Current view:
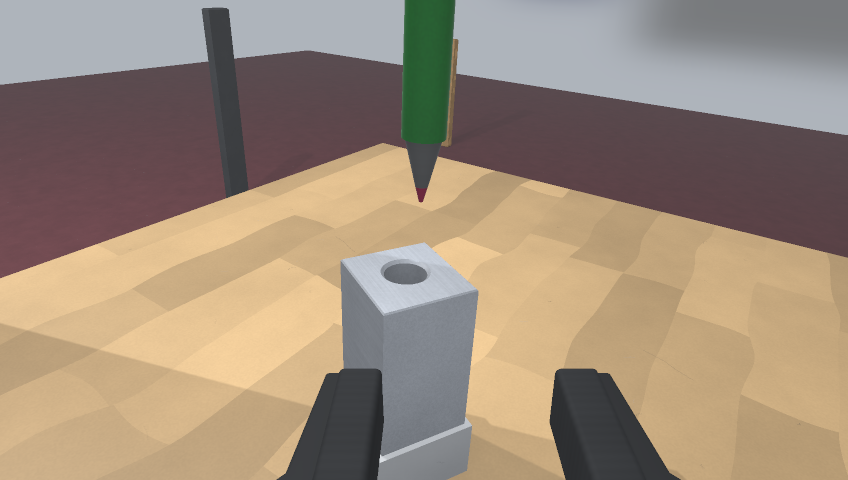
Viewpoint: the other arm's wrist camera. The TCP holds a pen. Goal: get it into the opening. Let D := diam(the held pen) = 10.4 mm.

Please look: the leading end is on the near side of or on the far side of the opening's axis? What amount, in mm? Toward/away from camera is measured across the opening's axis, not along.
Far side, 4.1 mm
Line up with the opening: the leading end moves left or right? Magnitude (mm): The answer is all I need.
Left, 3.0 mm
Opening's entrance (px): [405, 271]
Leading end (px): [420, 201]
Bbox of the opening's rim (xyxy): [383, 260, 427, 282]
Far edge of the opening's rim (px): [406, 260]
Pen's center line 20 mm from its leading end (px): [424, 119]
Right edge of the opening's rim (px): [427, 272]
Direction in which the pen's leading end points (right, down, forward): [-0.05, 0.90, 0.44]
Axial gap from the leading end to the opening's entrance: 17.3 mm
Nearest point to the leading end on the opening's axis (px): [407, 207]
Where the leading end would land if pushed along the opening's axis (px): [418, 263]
